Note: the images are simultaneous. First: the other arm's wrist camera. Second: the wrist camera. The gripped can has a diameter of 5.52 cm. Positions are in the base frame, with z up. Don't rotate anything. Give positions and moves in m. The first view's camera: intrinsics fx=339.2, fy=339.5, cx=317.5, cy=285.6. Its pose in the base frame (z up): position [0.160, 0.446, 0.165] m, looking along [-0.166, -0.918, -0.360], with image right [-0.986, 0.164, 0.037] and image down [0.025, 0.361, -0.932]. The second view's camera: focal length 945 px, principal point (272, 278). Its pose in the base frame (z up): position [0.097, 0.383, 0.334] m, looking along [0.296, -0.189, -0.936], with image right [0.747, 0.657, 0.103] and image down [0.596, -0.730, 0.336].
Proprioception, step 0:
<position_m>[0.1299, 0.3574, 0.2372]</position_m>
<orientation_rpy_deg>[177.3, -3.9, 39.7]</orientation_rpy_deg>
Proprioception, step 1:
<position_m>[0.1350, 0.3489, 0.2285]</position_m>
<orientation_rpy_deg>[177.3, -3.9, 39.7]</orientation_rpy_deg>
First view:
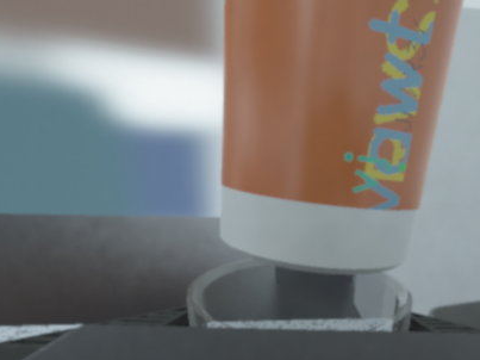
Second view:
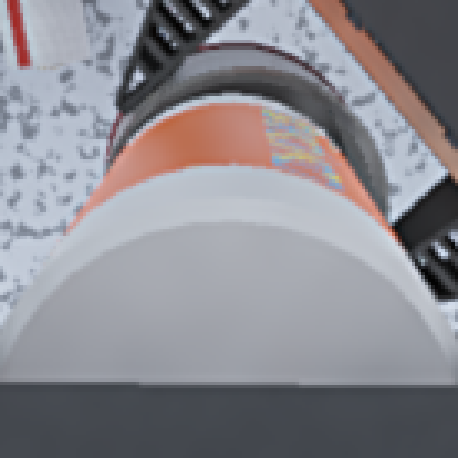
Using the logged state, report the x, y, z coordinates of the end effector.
[0.1350, 0.3489, 0.2285]
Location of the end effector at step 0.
[0.1299, 0.3574, 0.2372]
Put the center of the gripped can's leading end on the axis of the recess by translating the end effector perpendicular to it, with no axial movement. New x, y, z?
[0.1389, 0.3507, 0.2285]
